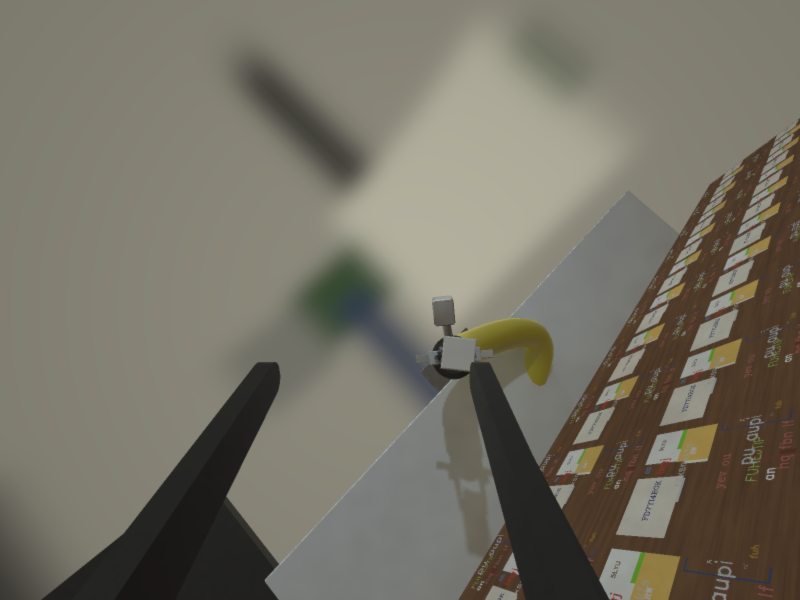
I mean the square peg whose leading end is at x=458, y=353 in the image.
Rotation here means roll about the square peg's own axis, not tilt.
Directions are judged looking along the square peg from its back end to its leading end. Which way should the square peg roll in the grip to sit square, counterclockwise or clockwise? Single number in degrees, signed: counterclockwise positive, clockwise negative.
-11
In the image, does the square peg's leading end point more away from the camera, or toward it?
toward
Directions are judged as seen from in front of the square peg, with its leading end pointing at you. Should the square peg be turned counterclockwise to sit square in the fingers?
yes
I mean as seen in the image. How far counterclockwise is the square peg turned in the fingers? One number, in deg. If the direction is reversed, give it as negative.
-11
